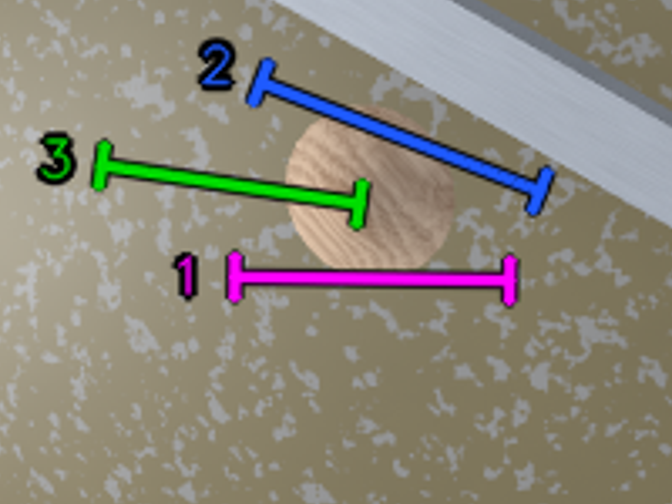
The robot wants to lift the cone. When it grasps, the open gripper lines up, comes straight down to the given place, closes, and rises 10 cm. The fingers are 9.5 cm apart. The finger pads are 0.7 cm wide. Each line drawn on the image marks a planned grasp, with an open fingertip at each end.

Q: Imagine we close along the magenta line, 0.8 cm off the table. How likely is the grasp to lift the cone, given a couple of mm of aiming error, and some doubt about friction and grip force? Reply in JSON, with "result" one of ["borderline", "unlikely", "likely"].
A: {"result": "unlikely"}
